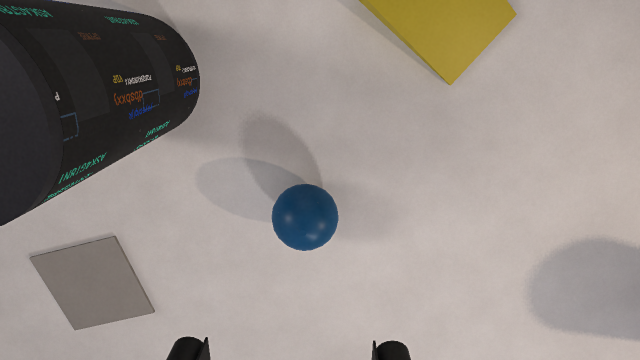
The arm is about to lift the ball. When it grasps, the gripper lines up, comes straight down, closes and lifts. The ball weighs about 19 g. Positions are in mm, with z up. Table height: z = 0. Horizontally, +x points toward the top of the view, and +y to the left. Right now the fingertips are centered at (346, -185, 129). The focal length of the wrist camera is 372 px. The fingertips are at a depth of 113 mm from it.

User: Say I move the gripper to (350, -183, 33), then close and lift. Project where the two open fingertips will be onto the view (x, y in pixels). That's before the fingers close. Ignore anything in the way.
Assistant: (258, 210) and (349, 211)

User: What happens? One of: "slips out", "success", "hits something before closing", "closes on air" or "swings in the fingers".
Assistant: slips out

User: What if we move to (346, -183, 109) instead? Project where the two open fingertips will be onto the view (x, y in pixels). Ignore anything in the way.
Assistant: (222, 311) and (360, 314)

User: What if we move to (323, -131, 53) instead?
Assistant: (155, 274) and (249, 276)

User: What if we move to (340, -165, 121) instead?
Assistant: (159, 353) and (307, 356)
